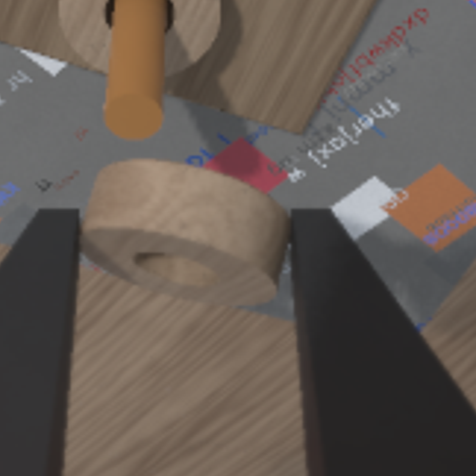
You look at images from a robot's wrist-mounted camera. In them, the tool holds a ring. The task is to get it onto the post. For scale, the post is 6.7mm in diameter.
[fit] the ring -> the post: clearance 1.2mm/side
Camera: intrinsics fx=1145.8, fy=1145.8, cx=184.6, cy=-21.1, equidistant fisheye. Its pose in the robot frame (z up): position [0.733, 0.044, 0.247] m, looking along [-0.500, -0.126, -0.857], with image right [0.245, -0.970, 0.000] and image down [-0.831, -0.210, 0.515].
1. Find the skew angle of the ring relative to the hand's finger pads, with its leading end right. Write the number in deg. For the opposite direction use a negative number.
14

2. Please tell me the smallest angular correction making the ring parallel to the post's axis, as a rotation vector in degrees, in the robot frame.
[8, 29, 0]

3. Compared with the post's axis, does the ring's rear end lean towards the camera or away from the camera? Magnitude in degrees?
Away, 27°

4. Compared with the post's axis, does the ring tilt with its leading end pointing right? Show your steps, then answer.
Leading end at [194, 203]
10 mm back along its center line: [169, 292]
If it were straight, that would be at [194, 271]
The difference has a component of 23.7 px left
At about 10.11 px/mm, that's 23.7 / 10.11 = 2.3 mm
Its rear end leans asin(2.3 / 10) = 13° that way, so its leading end points right
Answer: Yes

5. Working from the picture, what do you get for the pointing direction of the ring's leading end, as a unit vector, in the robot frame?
[0.49, -0.13, -0.86]

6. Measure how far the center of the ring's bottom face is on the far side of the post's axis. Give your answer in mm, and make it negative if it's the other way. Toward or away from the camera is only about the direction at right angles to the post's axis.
0.3

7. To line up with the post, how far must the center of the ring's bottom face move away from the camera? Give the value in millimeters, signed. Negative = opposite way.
-0.3

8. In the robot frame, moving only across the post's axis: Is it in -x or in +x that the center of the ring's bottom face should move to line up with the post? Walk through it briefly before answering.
Move right ≈ -6.8 mm, along [0.22, -0.98, 0.00]
Move away from the camera ≈ -0.3 mm, along [-0.98, -0.22, 0.00]
x: -6.8 × 0.22 + -0.3 × -0.98 = -1.2 mm
Answer: -x

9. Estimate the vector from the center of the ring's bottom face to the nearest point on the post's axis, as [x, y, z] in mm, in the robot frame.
[-1.2, 6.7, 0.0]

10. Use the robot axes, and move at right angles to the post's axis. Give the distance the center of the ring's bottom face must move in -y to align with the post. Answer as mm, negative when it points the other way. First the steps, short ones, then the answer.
Move right ≈ -6.8 mm, along [0.22, -0.98, 0.00]
Move away from the camera ≈ -0.3 mm, along [-0.98, -0.22, 0.00]
y: -6.8 × -0.98 + -0.3 × -0.22 = 6.7 mm
Answer: -6.7
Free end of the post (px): [133, 117]
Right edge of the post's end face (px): [162, 118]
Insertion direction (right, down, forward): [0.00, -0.52, 0.86]
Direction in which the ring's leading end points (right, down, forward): [0.25, -0.82, 0.51]
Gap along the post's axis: 13.9 mm
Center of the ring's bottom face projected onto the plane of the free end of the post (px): [193, 121]
